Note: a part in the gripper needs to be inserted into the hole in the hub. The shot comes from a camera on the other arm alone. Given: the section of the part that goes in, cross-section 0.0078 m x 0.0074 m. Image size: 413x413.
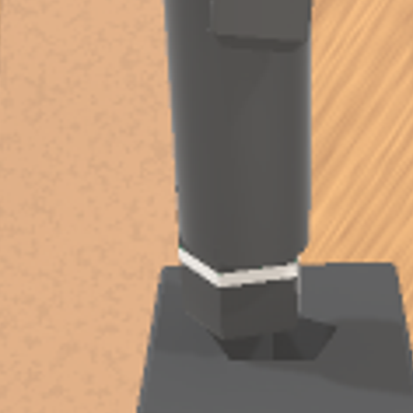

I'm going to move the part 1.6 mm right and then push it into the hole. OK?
Not yet. Swing the part's back end 4 deg farther from the camera, pivoting on its tip. Roll it 15 deg clockwise, as seen from its back end. Then make that move, and push it straight in.
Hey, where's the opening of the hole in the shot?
(272, 336)
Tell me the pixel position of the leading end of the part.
(246, 313)
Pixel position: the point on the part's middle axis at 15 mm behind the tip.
(239, 81)
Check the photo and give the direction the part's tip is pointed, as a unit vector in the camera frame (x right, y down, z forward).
[0.04, 0.83, 0.56]
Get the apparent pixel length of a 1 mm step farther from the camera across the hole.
6.3
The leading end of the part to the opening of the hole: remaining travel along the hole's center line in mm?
1.7 mm
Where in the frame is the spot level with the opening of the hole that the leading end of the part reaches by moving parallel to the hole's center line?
(247, 337)
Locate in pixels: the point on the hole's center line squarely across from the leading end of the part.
(272, 312)
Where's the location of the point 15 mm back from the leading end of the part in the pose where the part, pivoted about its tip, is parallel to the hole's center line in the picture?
(242, 76)
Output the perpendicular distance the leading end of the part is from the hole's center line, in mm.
1.6 mm
